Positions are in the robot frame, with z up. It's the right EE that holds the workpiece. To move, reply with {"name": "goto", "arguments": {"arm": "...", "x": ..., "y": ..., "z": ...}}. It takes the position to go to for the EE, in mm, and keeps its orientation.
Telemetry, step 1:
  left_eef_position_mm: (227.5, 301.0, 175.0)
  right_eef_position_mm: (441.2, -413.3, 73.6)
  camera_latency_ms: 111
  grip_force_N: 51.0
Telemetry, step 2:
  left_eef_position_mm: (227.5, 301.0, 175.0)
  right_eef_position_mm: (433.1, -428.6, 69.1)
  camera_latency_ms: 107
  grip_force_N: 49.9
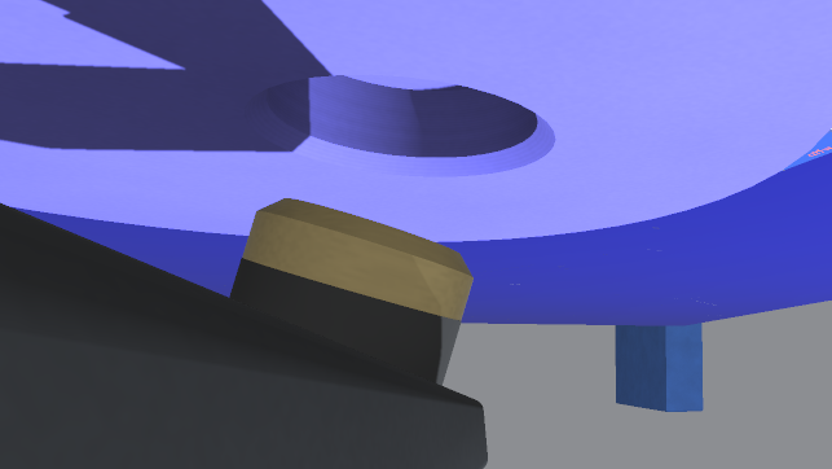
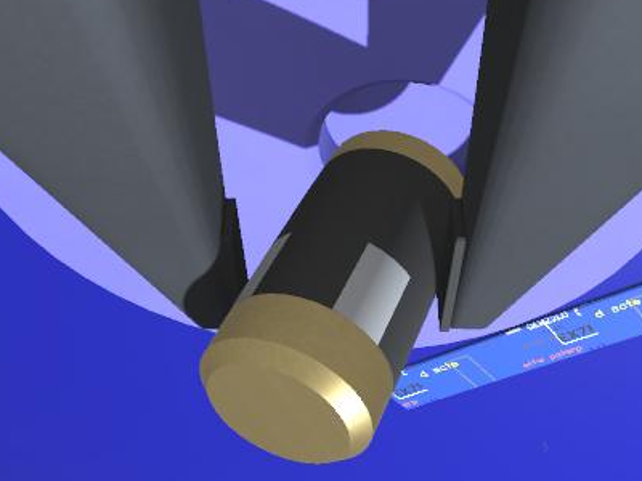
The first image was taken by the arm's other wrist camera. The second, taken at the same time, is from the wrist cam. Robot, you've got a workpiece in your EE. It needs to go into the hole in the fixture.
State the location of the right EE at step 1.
(441.2, -413.3, 73.6)
